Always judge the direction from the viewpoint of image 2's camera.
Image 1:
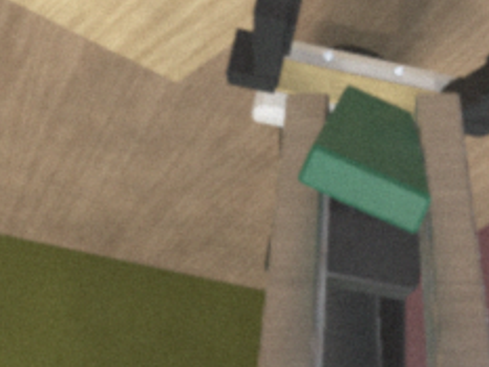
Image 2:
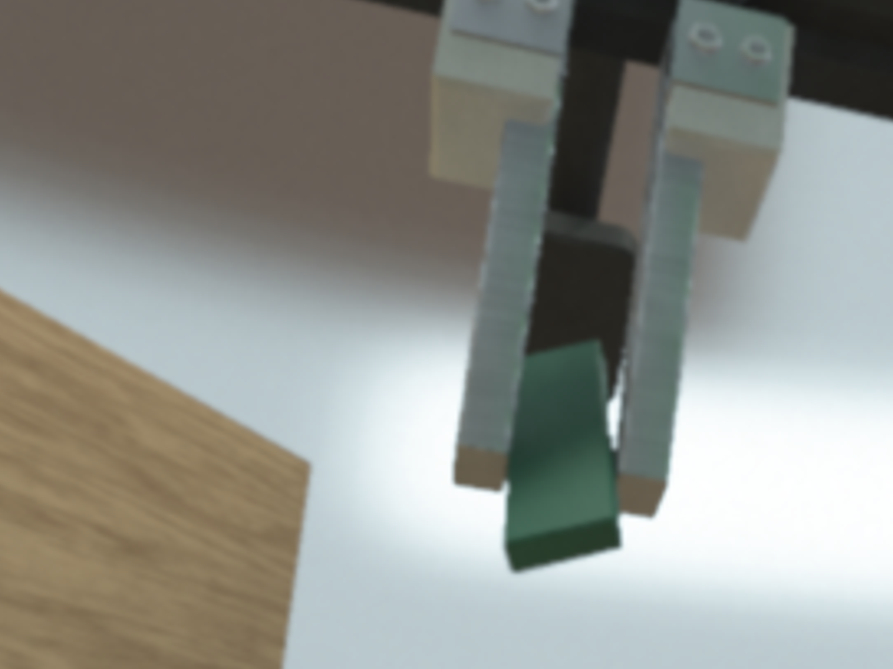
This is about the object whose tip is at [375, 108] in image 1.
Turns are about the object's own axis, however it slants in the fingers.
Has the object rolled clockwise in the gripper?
No
